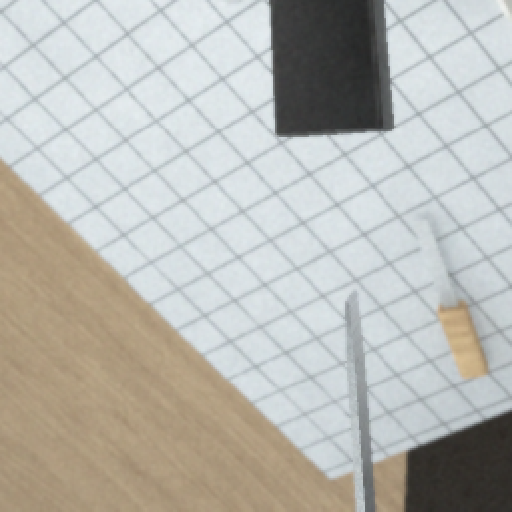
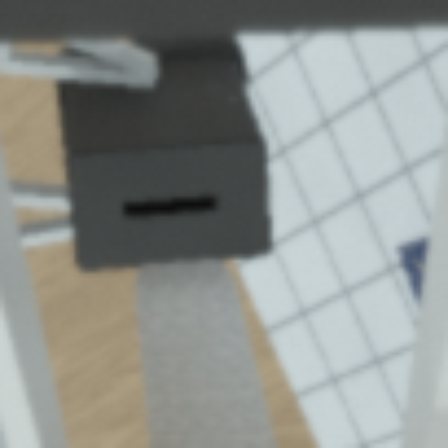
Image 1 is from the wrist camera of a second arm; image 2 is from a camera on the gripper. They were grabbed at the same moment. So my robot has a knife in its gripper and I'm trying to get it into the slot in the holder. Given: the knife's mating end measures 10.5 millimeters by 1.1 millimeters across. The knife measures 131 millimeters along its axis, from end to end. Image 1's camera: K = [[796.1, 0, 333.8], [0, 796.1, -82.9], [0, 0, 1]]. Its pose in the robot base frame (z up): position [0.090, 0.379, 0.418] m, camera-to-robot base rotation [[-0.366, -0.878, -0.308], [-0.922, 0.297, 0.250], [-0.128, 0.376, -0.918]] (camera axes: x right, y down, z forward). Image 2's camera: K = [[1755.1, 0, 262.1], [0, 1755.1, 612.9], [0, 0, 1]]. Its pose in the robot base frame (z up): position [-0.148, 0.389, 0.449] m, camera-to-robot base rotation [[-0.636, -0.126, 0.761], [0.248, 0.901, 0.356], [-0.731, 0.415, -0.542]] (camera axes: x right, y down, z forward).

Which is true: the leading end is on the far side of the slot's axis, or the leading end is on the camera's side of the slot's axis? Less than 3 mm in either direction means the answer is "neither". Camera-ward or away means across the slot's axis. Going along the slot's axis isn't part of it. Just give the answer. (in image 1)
neither
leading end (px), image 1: x=350, y=295
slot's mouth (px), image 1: x=340, y=133
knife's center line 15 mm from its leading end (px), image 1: x=359, y=416
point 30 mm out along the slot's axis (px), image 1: x=355, y=360
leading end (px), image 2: x=180, y=264
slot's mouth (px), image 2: x=170, y=206
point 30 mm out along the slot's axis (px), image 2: x=184, y=288
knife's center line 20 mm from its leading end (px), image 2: x=191, y=326
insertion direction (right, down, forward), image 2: [-0.10, -0.49, 0.87]
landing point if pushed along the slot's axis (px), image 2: x=170, y=206
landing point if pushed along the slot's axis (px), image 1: x=340, y=133
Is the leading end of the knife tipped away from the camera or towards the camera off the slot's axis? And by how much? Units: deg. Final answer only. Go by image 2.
0°
